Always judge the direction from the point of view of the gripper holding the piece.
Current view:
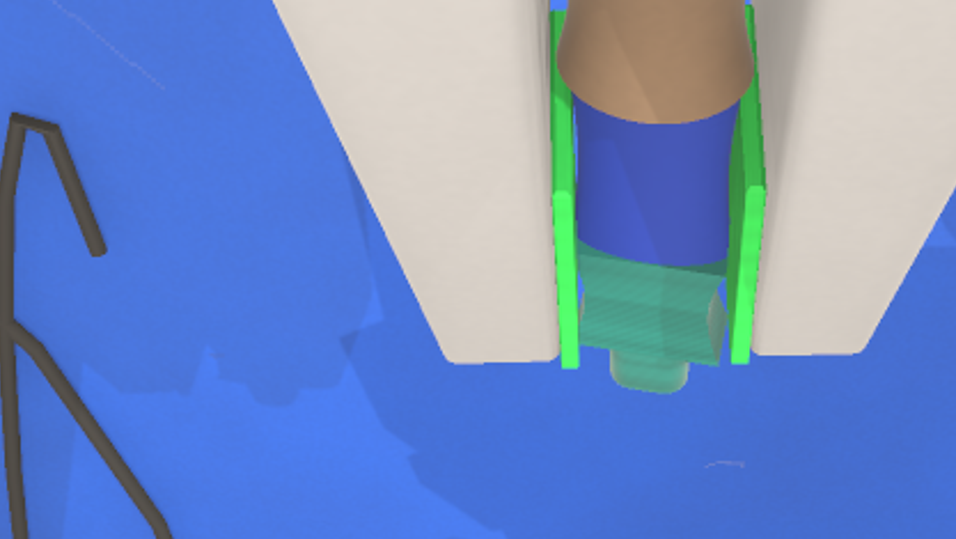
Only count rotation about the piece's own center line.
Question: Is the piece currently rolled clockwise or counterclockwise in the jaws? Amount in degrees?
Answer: 12 degrees clockwise
